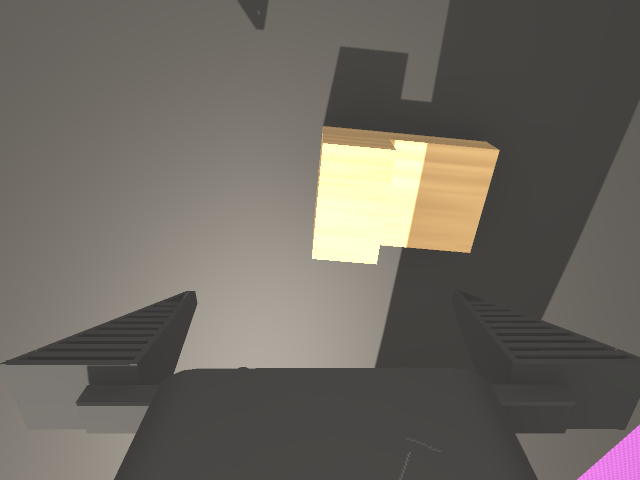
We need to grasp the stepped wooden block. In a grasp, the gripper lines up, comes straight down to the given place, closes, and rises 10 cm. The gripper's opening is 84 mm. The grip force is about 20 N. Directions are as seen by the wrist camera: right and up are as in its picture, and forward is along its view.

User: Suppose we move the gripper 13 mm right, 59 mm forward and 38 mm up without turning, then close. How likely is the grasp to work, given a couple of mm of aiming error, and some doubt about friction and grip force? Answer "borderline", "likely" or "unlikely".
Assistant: likely

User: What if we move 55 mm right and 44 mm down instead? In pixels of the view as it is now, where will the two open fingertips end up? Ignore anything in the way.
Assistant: (364, 429) and (621, 429)

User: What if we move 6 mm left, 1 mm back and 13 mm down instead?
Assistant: (175, 337) and (434, 337)
